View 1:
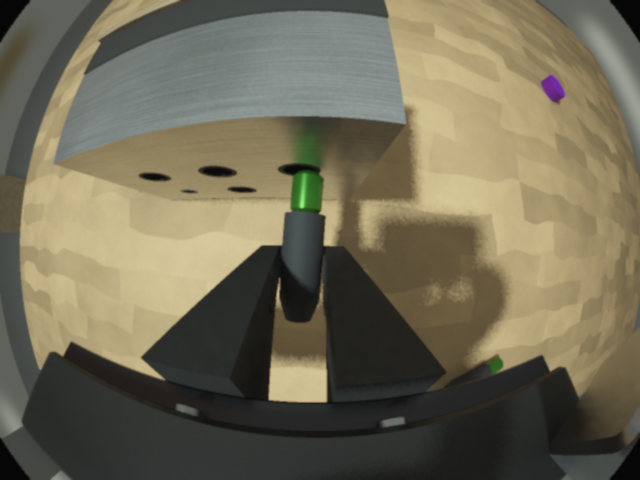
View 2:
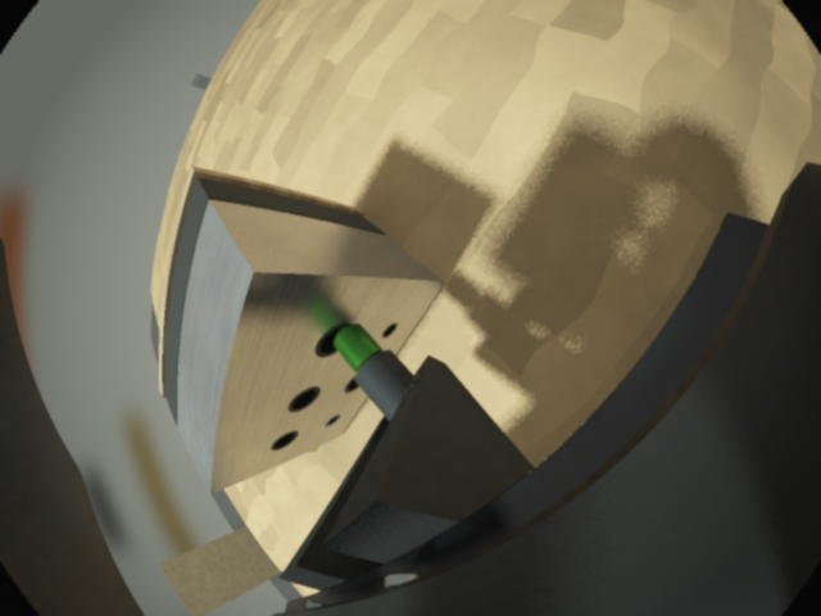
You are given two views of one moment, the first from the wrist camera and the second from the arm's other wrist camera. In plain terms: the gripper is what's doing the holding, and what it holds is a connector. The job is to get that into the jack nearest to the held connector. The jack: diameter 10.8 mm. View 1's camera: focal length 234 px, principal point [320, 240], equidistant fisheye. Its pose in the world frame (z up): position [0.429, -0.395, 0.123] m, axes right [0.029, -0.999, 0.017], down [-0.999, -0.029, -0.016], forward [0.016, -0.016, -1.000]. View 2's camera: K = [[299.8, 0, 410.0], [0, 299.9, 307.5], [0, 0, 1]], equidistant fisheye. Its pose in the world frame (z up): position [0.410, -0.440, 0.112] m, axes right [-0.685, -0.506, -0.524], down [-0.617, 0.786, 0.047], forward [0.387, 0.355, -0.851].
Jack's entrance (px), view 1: [299, 170]
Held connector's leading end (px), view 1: [308, 173]
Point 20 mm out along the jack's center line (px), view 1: [296, 231]
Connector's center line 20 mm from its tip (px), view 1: [303, 233]
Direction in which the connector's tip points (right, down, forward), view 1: [0.07, -1.00, 0.02]
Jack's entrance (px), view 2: [334, 340]
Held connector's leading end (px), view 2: [345, 332]
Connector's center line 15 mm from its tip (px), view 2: [376, 369]
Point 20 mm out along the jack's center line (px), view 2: [377, 388]
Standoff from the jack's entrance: 0.3 mm
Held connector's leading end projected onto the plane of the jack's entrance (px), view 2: [344, 332]
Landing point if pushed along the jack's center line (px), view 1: [308, 172]

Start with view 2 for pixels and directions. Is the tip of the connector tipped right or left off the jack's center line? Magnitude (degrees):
2 degrees right

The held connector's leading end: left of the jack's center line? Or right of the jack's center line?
Right

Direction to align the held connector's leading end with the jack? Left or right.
Left
